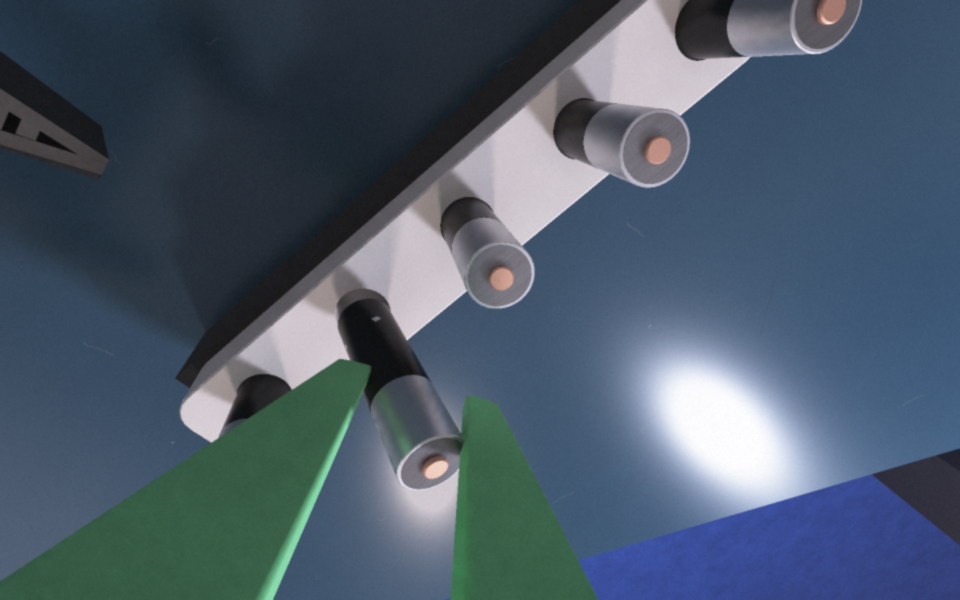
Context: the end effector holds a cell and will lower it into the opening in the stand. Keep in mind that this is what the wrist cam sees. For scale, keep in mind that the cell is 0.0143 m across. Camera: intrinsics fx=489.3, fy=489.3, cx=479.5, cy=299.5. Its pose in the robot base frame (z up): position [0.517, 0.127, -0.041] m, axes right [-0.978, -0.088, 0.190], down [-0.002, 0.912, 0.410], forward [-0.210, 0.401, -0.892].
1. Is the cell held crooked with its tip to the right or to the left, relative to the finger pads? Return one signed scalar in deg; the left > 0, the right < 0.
+29

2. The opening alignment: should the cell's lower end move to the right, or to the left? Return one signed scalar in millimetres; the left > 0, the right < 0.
0

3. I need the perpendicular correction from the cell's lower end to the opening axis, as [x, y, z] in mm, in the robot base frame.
[0.5, 0.6, 0.0]

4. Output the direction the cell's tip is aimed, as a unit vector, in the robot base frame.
[0.27, -0.12, -0.95]

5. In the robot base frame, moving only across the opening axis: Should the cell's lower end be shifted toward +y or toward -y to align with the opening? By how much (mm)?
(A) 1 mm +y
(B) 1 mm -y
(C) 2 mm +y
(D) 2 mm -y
A

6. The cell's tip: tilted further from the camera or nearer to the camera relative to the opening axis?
nearer

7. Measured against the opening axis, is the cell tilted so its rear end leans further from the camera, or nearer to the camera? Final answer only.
further

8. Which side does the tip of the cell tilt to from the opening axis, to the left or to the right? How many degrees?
left, 16°

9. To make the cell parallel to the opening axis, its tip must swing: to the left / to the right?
right

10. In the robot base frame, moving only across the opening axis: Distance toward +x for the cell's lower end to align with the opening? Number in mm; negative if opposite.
0

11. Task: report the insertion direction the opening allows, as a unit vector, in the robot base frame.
[0.00, 0.00, -1.00]

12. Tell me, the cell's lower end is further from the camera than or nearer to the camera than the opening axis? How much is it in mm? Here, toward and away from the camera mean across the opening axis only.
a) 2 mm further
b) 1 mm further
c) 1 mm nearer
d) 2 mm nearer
c

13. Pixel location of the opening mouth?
(363, 313)

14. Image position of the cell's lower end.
(364, 321)

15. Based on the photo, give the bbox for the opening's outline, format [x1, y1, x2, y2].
[335, 288, 390, 337]

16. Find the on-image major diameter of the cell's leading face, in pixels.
56 px

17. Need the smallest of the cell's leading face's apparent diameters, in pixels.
43 px

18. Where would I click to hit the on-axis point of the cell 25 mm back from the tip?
(393, 380)

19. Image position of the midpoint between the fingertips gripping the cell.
(418, 387)

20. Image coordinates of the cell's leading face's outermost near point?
(366, 297)

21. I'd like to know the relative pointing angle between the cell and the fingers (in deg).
29°

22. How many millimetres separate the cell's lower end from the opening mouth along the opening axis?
6 mm

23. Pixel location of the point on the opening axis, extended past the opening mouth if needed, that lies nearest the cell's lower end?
(362, 323)

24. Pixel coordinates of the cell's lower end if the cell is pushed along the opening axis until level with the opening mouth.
(365, 311)

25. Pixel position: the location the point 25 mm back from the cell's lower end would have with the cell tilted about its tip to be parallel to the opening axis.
(362, 372)
